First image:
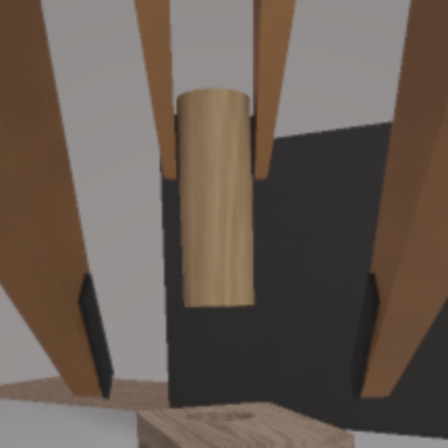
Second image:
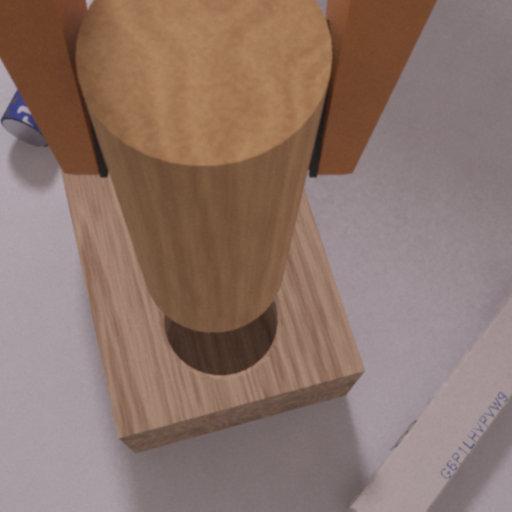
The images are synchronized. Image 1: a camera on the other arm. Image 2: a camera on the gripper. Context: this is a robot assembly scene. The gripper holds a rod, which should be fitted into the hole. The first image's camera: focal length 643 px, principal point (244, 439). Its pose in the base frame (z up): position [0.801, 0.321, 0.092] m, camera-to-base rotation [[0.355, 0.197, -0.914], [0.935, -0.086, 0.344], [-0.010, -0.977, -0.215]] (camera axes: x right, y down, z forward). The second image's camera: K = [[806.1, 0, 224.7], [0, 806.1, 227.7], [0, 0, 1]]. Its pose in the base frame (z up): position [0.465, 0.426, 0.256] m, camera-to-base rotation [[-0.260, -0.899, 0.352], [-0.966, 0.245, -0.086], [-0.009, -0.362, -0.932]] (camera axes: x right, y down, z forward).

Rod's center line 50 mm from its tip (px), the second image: (209, 168)
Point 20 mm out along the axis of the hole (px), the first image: (218, 371)
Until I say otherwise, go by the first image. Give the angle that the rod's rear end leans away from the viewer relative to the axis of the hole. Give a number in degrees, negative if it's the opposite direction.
1
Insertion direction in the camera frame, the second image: [0.01, 0.36, 0.93]
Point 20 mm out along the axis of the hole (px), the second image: (219, 297)
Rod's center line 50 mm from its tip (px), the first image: (215, 187)
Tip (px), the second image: (213, 263)
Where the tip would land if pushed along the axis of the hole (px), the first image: (221, 414)
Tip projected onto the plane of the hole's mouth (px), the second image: (217, 320)
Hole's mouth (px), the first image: (219, 414)
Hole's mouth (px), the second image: (220, 317)
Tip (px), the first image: (219, 305)
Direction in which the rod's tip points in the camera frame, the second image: [0.00, 0.35, 0.94]
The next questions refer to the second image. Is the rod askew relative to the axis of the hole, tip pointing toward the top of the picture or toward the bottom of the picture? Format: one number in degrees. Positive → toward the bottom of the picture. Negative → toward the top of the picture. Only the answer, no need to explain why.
-1
